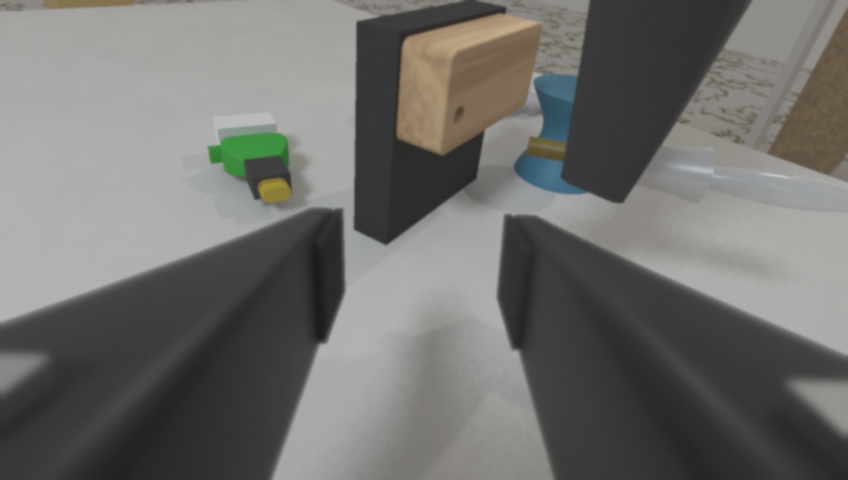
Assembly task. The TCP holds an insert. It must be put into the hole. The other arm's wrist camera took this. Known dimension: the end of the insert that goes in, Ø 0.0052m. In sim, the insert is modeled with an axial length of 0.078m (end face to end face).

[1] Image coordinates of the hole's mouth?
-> (458, 115)

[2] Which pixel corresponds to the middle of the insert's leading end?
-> (527, 145)

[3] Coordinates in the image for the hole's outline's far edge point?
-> (462, 116)

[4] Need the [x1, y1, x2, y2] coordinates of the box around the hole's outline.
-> [453, 105, 464, 125]

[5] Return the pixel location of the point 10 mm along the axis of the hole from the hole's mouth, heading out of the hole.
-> (489, 125)

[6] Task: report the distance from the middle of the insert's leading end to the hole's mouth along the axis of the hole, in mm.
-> 23.0 mm

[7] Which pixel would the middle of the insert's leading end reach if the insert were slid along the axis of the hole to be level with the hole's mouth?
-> (454, 121)

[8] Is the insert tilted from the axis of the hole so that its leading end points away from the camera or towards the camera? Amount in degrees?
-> Towards, 15°

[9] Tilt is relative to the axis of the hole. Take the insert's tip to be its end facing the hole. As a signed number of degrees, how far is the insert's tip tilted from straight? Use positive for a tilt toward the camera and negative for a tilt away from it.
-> +15°

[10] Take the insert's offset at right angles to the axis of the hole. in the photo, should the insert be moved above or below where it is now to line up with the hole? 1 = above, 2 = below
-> 1

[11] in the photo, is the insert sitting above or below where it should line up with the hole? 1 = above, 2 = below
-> 2
